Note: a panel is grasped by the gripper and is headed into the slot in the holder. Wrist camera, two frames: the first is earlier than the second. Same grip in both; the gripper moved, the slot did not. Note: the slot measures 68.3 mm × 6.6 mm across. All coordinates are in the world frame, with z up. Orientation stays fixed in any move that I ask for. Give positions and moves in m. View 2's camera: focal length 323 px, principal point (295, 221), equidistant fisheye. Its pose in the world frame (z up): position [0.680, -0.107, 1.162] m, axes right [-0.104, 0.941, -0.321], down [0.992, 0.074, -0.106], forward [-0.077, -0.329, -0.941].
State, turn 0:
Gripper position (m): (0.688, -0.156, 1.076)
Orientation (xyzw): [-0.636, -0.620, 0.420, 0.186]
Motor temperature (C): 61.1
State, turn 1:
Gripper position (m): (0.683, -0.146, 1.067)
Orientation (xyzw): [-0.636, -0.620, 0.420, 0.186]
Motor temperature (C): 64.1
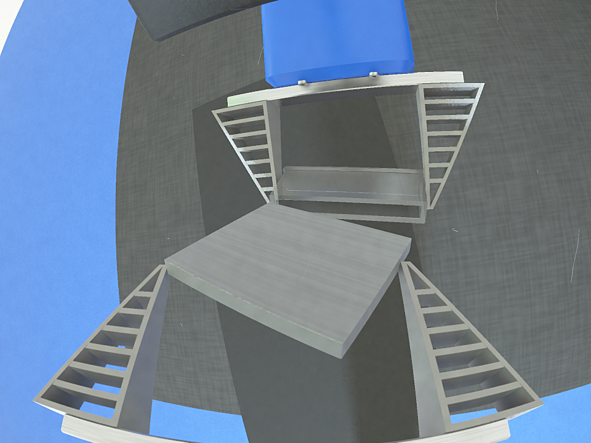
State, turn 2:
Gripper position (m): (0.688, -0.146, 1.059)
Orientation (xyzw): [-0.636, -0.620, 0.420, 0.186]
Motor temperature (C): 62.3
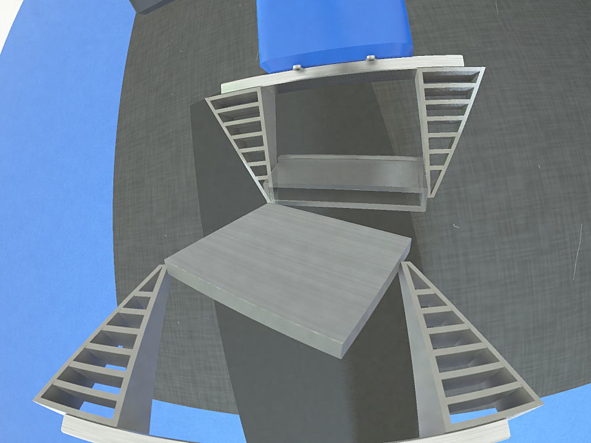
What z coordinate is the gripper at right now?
1.059
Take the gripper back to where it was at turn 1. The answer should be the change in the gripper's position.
(-0.005, 0.000, 0.008)
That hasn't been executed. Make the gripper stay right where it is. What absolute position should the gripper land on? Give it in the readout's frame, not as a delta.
(0.688, -0.146, 1.059)
